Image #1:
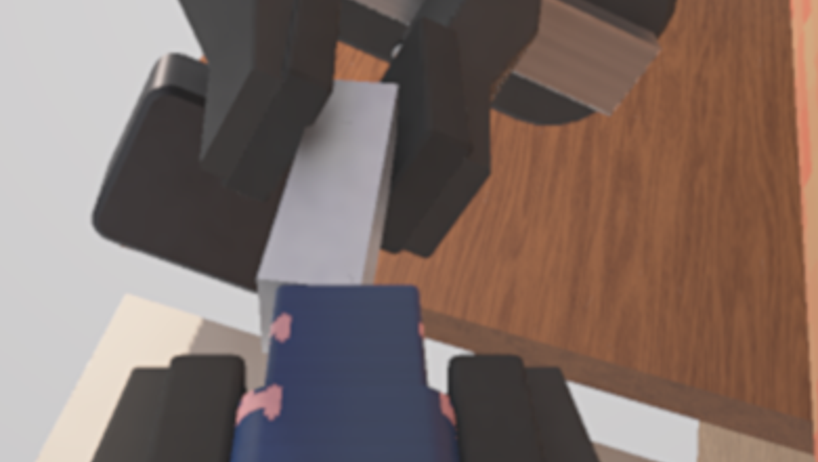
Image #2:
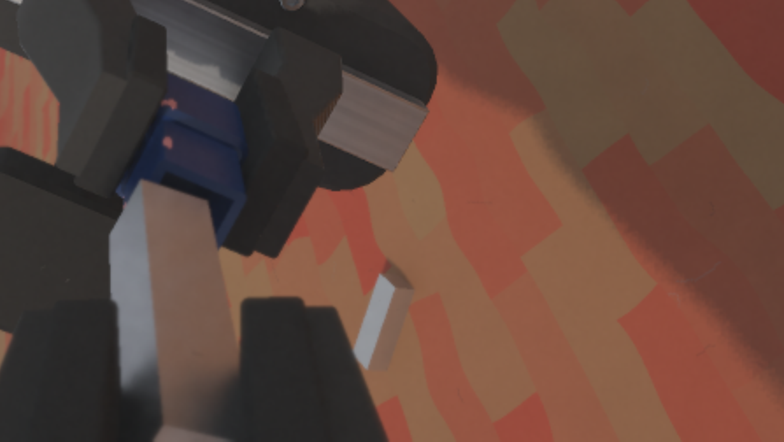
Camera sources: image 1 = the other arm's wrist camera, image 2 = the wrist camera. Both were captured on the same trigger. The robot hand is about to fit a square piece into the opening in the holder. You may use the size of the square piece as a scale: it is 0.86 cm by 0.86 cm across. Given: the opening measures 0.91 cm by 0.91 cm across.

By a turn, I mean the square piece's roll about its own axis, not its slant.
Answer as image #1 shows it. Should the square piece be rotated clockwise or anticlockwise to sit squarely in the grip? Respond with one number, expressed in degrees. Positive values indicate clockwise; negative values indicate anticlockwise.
27
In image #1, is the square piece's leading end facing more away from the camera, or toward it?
Toward
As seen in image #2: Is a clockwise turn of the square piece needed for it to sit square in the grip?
No
